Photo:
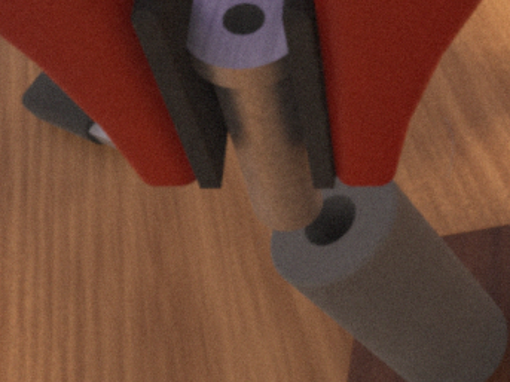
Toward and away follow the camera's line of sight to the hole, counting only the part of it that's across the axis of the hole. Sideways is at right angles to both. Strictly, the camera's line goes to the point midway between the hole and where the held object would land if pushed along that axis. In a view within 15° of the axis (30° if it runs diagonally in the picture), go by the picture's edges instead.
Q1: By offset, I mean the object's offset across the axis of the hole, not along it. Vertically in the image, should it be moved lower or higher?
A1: Higher

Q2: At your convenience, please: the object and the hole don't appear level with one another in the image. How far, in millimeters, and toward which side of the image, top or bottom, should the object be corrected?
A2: Toward the top, 1.7 mm

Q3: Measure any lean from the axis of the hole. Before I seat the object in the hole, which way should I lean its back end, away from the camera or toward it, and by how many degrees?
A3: Away from the camera, by 21 degrees.

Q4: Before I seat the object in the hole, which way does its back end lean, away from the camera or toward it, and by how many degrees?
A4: Toward the camera, by 21 degrees.

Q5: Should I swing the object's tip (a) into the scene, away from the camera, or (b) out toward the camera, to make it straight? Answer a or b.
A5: b

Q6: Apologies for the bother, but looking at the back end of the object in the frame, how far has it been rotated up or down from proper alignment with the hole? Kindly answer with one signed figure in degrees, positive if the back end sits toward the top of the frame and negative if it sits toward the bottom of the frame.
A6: +18°

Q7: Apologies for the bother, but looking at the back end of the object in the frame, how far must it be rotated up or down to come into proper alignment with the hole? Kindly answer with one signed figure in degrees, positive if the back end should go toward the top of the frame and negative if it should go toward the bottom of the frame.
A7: -18°

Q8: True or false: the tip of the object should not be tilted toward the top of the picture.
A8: False

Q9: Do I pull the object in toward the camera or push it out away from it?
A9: Push it out away from the camera, 8.7 mm.

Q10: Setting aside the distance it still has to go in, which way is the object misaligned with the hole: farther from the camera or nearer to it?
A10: Nearer
